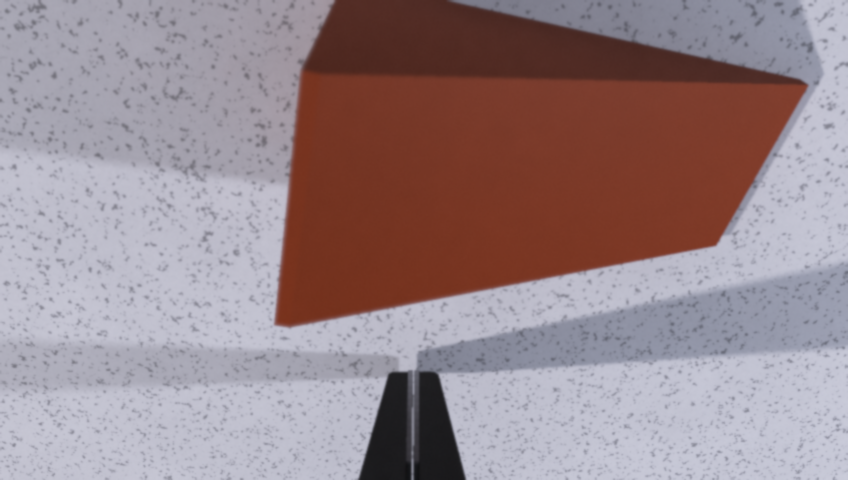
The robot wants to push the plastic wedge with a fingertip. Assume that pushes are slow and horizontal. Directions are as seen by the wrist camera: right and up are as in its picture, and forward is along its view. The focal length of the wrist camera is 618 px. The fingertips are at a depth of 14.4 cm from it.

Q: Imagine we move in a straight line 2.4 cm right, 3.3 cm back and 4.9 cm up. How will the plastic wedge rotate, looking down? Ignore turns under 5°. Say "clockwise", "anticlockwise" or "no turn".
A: anticlockwise
